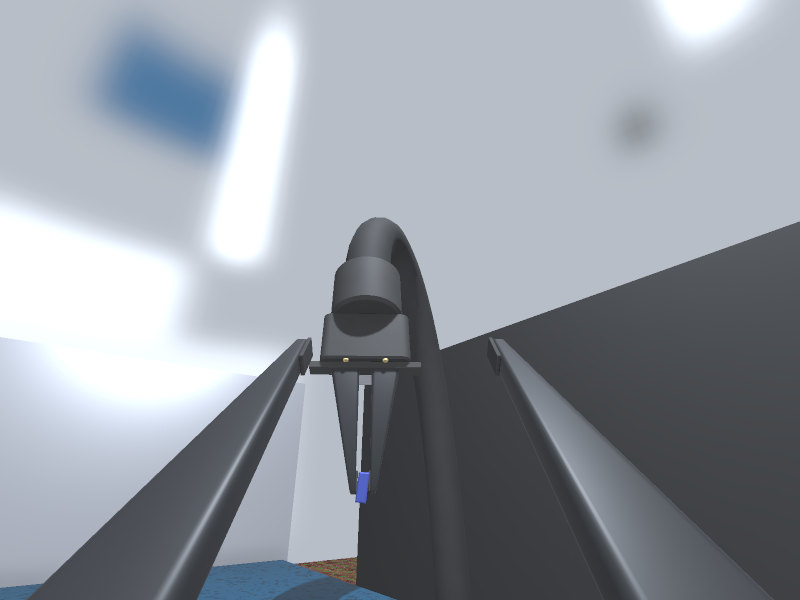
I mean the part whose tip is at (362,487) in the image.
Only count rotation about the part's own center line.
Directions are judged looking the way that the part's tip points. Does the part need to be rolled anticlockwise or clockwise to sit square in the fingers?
Clockwise

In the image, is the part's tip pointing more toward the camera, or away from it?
Toward
